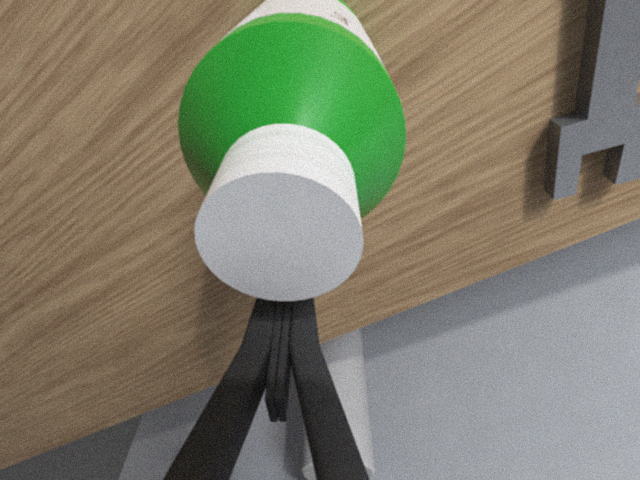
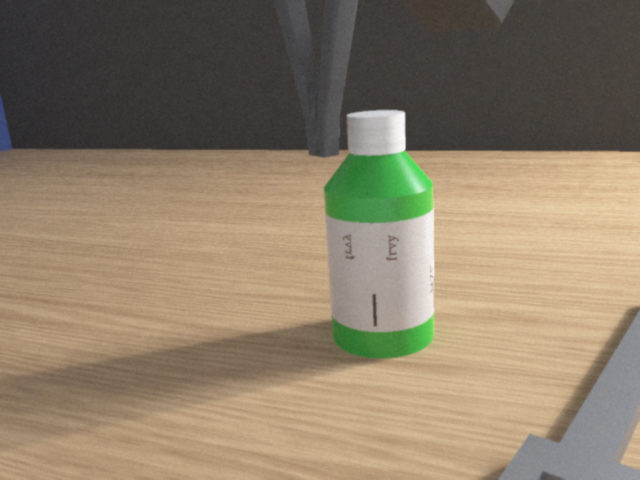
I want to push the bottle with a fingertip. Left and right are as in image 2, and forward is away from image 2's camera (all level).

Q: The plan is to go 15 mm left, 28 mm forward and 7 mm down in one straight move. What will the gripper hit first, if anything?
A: Nothing
